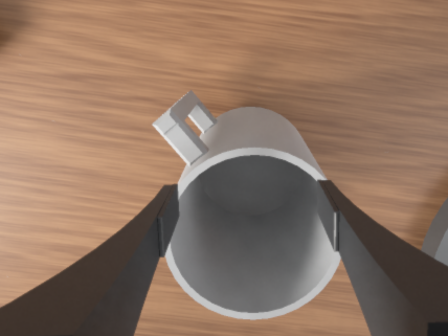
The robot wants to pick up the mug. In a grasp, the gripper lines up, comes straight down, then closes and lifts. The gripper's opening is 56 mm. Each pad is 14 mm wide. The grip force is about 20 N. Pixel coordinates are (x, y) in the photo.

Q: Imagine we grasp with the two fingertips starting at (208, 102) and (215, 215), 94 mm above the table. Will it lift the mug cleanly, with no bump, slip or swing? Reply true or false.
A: true
